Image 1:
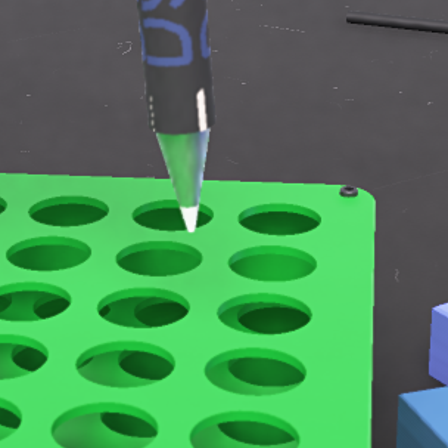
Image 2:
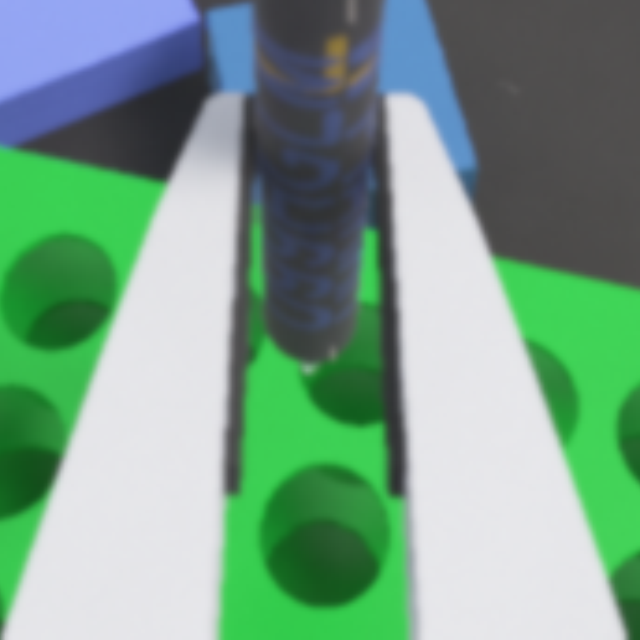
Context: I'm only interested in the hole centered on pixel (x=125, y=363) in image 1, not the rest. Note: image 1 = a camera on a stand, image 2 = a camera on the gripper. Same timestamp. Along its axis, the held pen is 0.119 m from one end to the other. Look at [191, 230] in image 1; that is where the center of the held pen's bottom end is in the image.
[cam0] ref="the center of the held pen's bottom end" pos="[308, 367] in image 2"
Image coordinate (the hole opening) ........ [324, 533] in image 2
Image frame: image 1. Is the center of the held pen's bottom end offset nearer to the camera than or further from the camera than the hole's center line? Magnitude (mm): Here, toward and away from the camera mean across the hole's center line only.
3.2 mm further
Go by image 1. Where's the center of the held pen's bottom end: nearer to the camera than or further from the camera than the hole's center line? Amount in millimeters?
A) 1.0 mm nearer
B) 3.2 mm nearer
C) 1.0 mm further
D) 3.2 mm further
D
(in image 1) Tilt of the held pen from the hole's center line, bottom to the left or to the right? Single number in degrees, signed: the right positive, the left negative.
+4
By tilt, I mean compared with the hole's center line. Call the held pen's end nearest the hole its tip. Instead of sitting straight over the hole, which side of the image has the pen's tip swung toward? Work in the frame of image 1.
Right
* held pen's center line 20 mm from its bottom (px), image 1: [181, 116]
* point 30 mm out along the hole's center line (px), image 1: [121, 198]
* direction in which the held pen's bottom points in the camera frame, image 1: [0.11, 0.92, 0.38]
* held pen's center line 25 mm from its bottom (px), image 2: [310, 294]
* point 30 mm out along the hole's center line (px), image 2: [328, 446]
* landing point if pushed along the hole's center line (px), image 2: [307, 437]
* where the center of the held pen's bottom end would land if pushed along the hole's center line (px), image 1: [192, 354]
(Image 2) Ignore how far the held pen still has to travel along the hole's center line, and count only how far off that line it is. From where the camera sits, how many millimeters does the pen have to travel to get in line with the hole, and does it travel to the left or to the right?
2.6 mm, to the right
